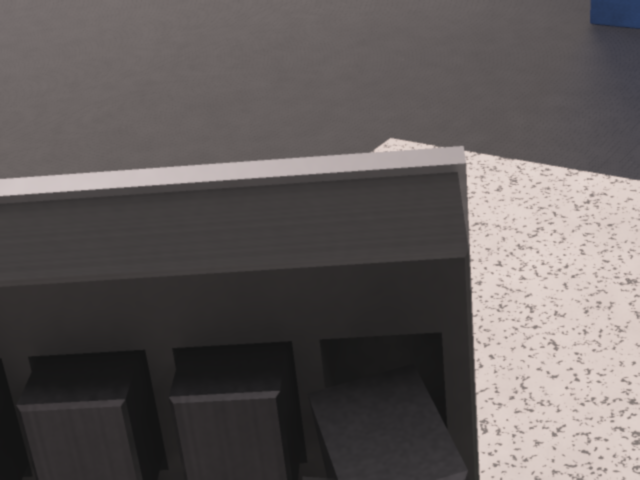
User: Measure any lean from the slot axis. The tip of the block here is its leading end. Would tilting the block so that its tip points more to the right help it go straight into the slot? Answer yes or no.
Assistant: yes
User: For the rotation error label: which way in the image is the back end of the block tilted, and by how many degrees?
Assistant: Right, 15°
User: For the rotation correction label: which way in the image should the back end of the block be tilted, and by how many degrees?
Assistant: Left, 15°
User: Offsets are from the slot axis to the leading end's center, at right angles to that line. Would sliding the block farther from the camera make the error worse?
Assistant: Yes
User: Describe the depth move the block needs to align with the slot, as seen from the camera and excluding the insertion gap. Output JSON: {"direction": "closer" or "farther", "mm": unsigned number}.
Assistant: {"direction": "closer", "mm": 2.3}
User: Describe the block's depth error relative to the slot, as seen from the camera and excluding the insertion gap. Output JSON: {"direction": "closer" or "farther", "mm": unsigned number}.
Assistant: {"direction": "farther", "mm": 2.3}
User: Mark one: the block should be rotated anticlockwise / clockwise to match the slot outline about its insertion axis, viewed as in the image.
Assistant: clockwise
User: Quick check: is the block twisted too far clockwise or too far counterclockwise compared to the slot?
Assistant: counterclockwise
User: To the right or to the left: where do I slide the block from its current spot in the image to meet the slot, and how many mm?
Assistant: To the right, 2.6 mm
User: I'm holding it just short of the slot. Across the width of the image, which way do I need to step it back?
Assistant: To the right.
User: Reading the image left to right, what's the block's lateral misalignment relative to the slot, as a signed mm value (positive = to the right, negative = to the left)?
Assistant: -2.6 mm
